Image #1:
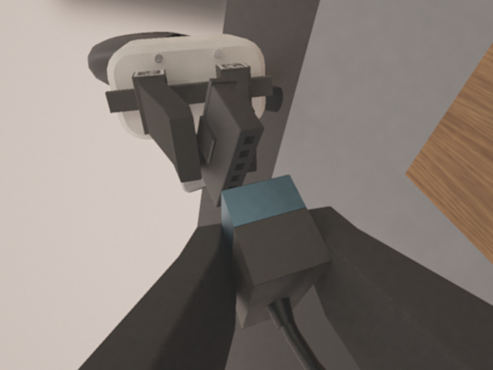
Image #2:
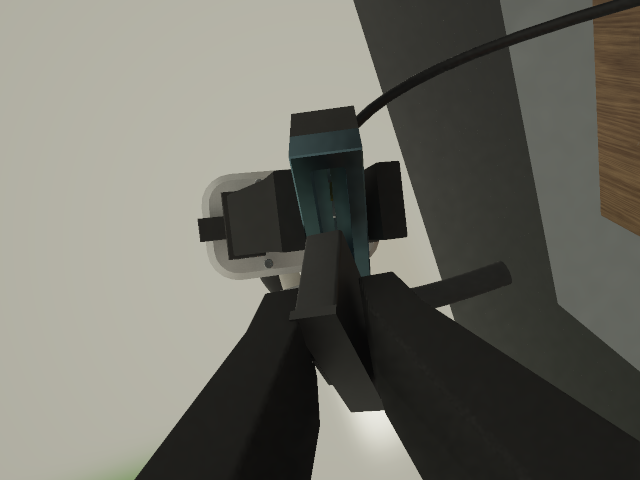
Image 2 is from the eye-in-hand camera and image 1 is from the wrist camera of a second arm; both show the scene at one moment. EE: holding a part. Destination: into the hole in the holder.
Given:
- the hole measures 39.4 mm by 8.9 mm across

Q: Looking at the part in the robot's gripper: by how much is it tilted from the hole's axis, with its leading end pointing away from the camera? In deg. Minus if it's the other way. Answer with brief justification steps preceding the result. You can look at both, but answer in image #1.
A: Leading end at (237, 172)
20 mm back along its center line: (215, 131)
If it were straight, that would be at (220, 130)
The difference has a component of 1.5 px toward the camera
At about 1.89 px/mm, that's 1.5 / 1.89 = 0.8 mm
Its tail end leans asin(0.8 / 20) = 2° that way, so its leading end points away from the camera
Answer: 2
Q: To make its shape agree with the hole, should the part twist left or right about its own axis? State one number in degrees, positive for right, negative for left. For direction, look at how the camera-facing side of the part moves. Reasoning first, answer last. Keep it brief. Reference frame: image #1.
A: Across its leading end, its midline runs from (226, 175) to (248, 170)
Matched to the hole, that would run from (225, 176) to (249, 168)
So it's rolled about 12° right
Answer: -12
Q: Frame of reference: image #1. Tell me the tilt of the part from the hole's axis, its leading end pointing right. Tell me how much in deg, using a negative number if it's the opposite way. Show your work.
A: Leading end at (237, 172)
20 mm back along its center line: (215, 131)
If it were straight, that would be at (220, 130)
The difference has a component of 5.7 px left
At about 2.73 px/mm, that's 5.7 / 2.73 = 2.1 mm
Its tail end leans asin(2.1 / 20) = 6° that way, so its leading end points right
Answer: 6
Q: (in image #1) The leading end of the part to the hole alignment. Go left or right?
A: left
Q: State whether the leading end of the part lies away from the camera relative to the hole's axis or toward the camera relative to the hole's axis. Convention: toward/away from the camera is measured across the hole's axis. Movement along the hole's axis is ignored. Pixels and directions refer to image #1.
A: toward
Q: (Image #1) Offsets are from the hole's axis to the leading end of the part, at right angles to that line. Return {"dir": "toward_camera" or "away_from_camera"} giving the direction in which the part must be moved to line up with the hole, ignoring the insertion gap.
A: {"dir": "away_from_camera"}
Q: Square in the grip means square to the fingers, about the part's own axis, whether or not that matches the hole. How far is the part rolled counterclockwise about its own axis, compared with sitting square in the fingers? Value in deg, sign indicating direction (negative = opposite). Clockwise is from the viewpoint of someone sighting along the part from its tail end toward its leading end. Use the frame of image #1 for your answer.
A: 12
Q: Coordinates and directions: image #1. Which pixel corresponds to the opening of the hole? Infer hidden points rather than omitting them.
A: (249, 226)
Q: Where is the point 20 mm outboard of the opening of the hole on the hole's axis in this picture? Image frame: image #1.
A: (230, 176)
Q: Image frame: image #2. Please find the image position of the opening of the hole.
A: (335, 228)
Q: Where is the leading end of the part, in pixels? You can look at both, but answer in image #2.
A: (348, 286)
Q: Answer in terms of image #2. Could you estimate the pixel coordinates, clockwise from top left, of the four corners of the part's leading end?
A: (305, 235), (341, 228), (382, 326), (353, 330)
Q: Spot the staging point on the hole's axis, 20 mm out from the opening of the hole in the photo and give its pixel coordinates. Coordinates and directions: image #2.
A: (340, 282)
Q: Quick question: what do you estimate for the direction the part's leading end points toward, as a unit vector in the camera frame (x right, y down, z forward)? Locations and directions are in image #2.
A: [0.08, -0.69, 0.71]
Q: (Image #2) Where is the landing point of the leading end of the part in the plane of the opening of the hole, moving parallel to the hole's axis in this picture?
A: (343, 238)
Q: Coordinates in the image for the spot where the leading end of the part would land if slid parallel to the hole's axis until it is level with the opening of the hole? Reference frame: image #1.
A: (255, 218)
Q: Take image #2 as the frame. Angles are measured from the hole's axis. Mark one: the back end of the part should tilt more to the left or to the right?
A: right
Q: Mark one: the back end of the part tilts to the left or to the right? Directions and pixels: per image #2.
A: left
